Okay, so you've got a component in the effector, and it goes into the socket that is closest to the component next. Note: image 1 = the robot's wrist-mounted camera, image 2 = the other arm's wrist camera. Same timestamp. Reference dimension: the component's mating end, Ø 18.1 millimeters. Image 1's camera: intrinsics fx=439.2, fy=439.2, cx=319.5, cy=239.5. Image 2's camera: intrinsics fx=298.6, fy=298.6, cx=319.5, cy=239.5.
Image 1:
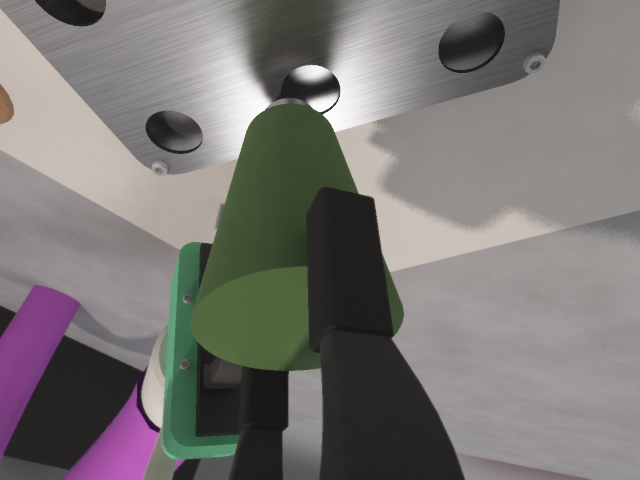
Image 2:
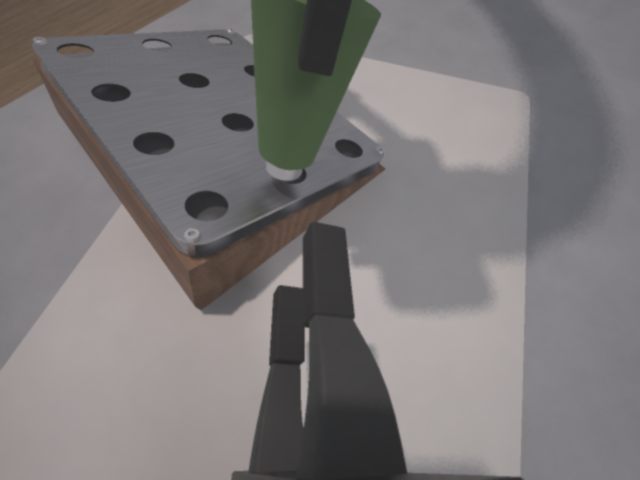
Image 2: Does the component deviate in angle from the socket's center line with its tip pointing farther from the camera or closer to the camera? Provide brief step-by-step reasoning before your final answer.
Tip at (283, 169)
30 mm back along its center line: (294, 111)
If it were straight, that would be at (293, 113)
The difference has a component of 2.4 px farther from the camera
At about 1.26 px/mm, that's 2.4 / 1.26 = 1.9 mm
Its rear end leans asin(1.9 / 30) = 4° that way, so its tip points closer to the camera
Answer: closer

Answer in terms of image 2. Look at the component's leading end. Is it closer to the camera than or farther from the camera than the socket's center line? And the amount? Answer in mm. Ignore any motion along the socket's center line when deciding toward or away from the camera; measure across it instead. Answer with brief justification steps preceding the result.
Image 2: tip at (283, 169), socket at (289, 172)
Image 1: tip at (289, 122), socket at (310, 92)
Let g be the gap along the axis, d the offset away from image 2's camera, and s the offset to the right in image 2
s ≈ -3.4 mm
In image 2 it looks 0.5 mm out along the axis: 0.77 g + 0.64 d + 0.01 s = 0.5
In image 1 it looks 8.6 mm out along the axis: 0.58 g - 0.71 d + 0.4 s = 8.6
Solving: g = 7.4 mm, d = -8.0 mm
Answer: 8.0 mm closer

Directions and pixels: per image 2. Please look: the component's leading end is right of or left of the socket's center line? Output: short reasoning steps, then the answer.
Tip at (283, 169), socket at (289, 172)
Gap along the axis ≈ 7.4 mm
Pushed straight in, it lands at (281, 180)
Its miss has a component of 6.6 px left
Scale that way ≈ 1.93 px/mm
Offset = 6.6 / 1.93 = 3.4 mm
Answer: left
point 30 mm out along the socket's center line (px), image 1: (313, 160)
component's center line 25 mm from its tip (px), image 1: (292, 177)
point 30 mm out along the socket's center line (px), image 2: (300, 121)
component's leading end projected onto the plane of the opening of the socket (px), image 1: (289, 107)
